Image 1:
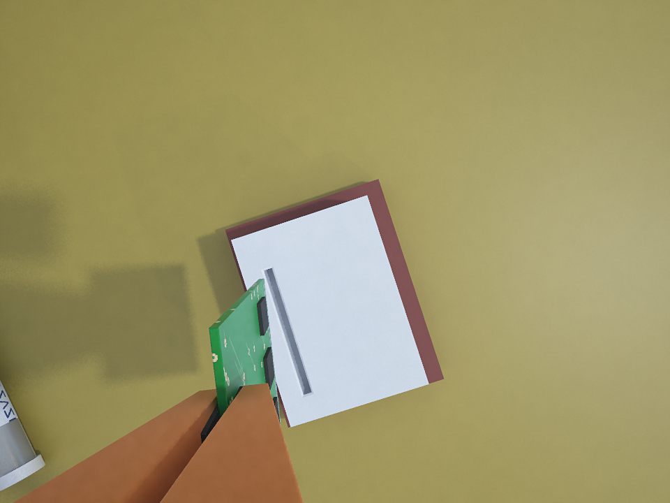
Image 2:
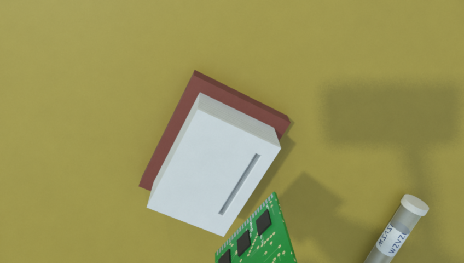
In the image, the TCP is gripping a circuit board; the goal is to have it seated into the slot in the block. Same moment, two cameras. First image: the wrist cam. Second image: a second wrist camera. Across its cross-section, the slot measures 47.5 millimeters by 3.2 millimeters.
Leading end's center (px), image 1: (270, 355)
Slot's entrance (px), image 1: (287, 331)
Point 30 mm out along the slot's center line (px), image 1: (273, 346)
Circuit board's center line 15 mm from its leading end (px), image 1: (264, 370)
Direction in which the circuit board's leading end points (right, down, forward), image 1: [-0.03, -0.05, 1.00]
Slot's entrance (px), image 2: (238, 186)
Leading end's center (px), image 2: (244, 223)
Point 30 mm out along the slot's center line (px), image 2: (242, 218)
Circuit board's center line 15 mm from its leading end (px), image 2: (246, 241)
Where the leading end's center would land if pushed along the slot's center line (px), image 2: (240, 184)
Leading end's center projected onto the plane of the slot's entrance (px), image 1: (287, 335)

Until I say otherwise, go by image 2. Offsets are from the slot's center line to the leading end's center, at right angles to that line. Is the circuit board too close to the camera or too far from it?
Too close

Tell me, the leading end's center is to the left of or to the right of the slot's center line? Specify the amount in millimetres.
1.1 mm right

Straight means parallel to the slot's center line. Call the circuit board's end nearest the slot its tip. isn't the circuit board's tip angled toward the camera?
no

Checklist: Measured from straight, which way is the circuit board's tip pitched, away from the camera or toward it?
The tip is pitched 6° away from the camera.

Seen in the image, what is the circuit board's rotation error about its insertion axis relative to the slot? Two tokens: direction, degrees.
clockwise 12

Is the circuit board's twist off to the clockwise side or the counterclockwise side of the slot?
clockwise

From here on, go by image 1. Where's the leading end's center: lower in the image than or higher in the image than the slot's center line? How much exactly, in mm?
1.6 mm lower

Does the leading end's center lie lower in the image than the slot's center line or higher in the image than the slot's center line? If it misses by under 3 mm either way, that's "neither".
neither
